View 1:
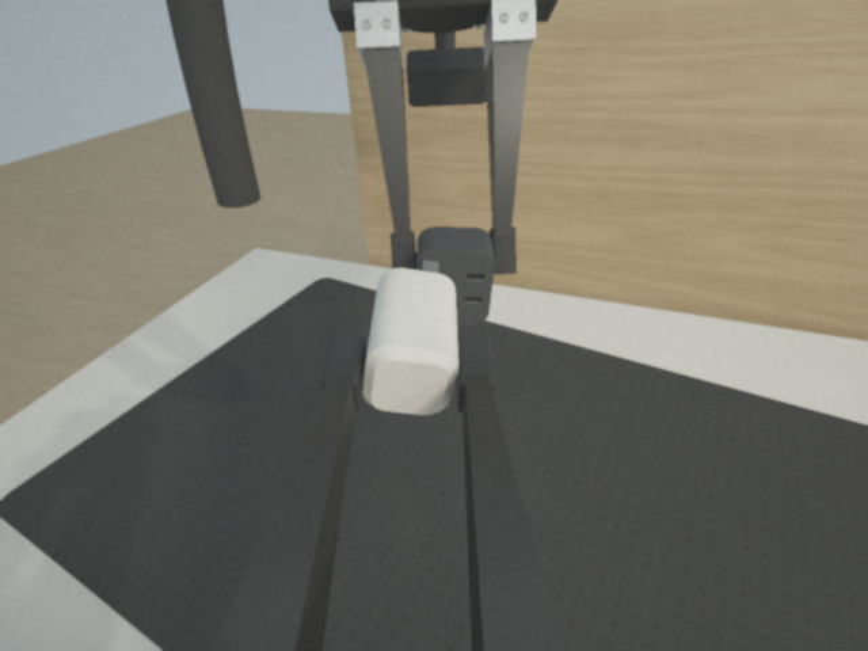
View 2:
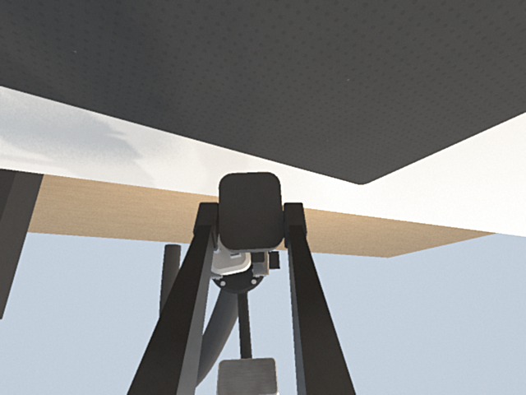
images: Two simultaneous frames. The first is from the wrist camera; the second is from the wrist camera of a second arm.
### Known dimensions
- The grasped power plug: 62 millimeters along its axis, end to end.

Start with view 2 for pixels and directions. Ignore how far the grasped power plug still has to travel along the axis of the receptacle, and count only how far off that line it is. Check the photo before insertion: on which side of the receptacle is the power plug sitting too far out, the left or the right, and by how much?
The left, 19.3 mm
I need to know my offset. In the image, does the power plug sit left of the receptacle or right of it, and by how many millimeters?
Left of it, 19.3 mm
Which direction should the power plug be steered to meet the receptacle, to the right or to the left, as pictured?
It should be steered to the right.
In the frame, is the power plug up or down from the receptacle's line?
It's down from the line in the frame.
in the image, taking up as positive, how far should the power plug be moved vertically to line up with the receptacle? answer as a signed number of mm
+15.7 mm
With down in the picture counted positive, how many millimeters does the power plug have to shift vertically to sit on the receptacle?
-15.7 mm
